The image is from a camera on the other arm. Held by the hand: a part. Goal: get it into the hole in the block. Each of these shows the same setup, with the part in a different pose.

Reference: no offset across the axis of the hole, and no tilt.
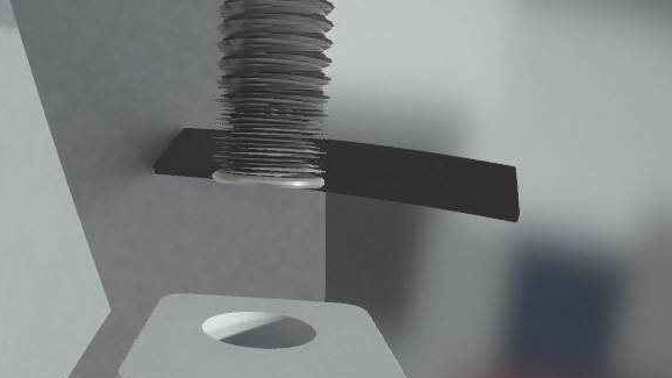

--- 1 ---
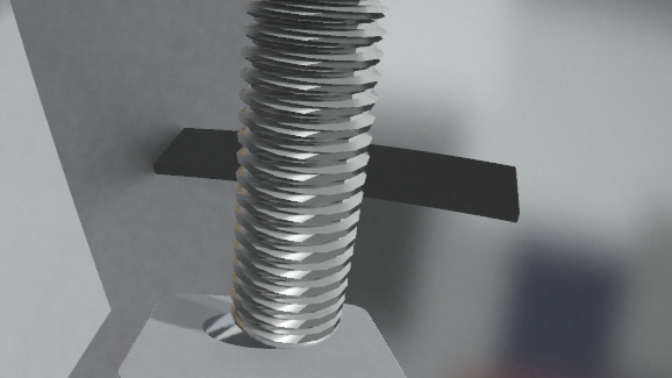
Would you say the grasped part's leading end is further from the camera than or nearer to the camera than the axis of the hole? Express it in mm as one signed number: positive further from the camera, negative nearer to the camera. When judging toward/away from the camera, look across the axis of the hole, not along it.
-1.4

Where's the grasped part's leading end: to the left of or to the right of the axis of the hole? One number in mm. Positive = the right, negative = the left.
4.5

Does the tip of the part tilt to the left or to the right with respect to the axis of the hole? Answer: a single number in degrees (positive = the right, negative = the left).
-1

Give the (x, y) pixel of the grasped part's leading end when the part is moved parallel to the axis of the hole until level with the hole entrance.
(284, 333)

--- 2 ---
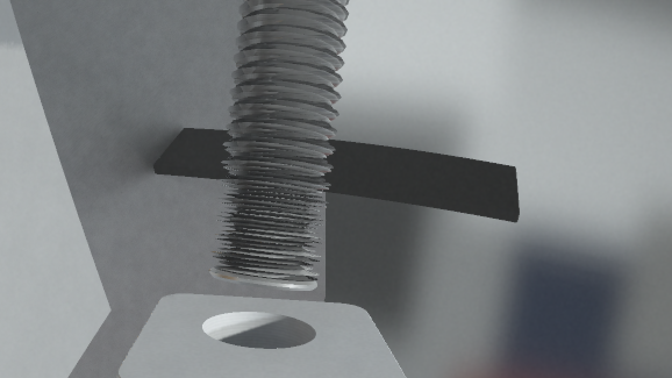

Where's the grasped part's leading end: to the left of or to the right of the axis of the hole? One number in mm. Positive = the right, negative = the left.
0.1

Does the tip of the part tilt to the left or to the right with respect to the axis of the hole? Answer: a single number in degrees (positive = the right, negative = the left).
-4

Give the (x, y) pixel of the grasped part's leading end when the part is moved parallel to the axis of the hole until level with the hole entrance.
(260, 328)

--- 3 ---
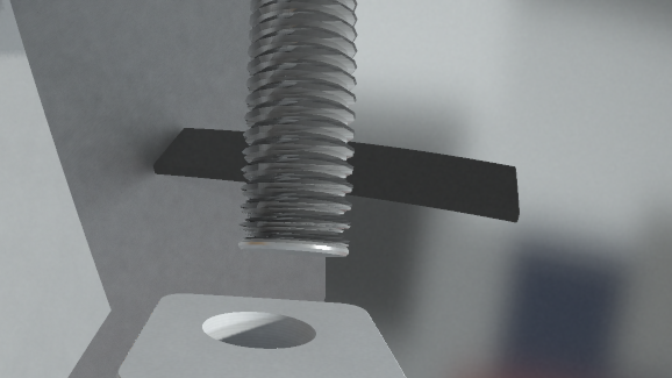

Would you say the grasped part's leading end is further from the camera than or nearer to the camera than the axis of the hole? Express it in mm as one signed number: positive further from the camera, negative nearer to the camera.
-1.2

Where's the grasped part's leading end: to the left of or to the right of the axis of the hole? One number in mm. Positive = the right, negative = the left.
5.0

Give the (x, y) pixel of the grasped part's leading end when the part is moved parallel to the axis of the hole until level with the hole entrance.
(286, 332)

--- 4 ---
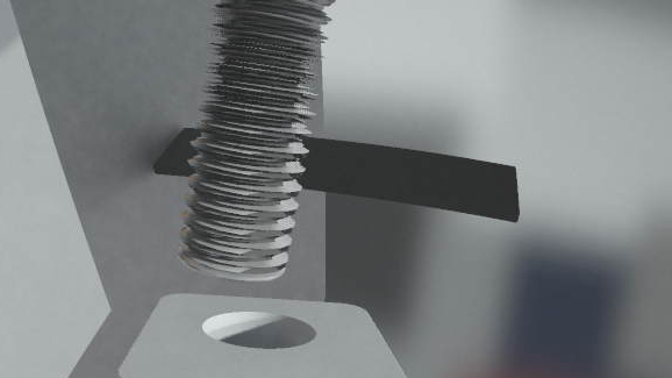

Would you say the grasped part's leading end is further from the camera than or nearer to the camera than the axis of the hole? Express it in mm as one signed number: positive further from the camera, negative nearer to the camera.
0.2

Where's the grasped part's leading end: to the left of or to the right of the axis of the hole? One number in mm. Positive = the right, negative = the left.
-5.7

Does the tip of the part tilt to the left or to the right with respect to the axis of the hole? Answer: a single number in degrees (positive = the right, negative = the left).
-6

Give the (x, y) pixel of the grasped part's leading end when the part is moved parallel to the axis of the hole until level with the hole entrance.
(227, 326)

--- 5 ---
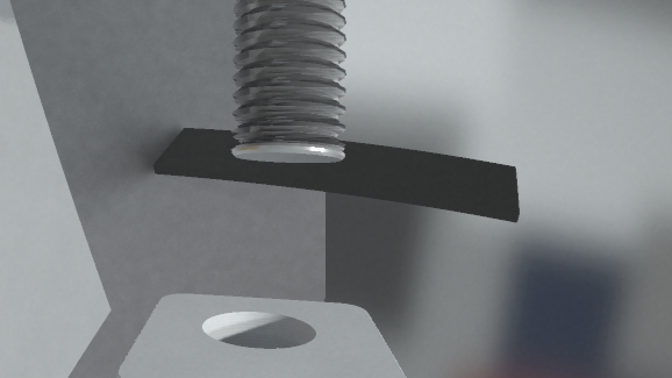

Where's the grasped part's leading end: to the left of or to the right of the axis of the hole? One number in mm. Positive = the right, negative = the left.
3.2

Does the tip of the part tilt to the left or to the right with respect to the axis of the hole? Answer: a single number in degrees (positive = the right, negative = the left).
2

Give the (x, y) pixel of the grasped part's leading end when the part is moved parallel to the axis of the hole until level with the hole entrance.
(276, 329)

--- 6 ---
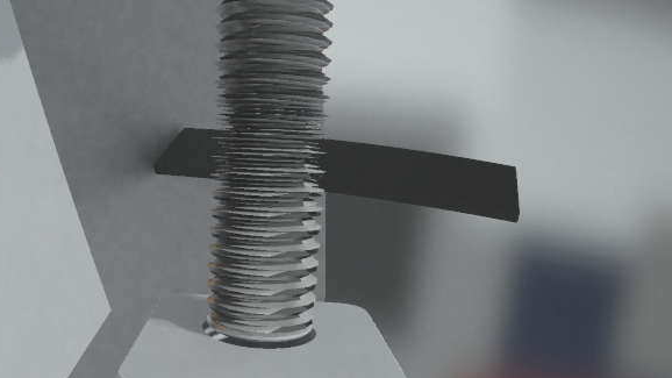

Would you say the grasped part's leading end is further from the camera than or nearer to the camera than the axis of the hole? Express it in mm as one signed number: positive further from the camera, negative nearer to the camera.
-0.2

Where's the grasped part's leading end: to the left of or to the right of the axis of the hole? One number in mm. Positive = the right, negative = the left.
0.0

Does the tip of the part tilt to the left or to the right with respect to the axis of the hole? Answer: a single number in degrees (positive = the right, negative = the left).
0

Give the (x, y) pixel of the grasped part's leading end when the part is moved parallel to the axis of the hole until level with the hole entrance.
(259, 328)

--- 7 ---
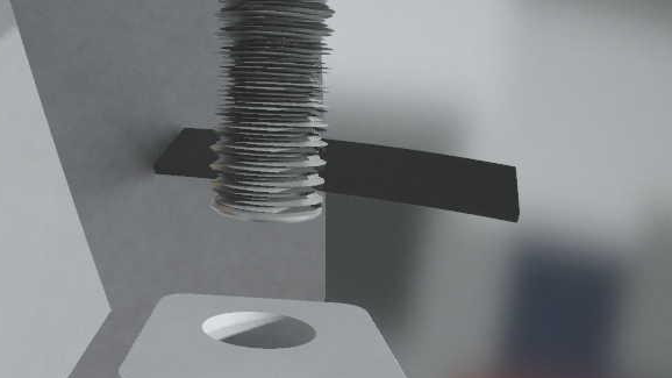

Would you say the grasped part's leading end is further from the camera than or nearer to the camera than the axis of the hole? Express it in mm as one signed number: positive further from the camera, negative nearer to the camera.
-0.1

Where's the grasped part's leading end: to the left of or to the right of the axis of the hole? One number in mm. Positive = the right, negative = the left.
-0.2

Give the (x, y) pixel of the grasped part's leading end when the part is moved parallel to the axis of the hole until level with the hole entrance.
(258, 328)
